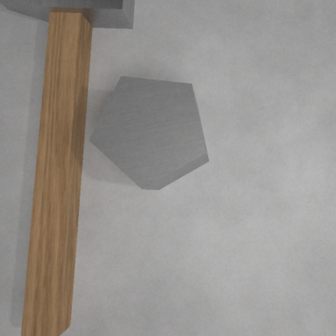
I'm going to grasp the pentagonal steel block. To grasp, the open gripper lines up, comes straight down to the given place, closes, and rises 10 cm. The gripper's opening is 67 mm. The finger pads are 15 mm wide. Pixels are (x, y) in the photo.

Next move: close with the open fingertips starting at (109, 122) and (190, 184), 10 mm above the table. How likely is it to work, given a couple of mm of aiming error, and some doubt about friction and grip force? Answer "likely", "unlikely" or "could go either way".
could go either way
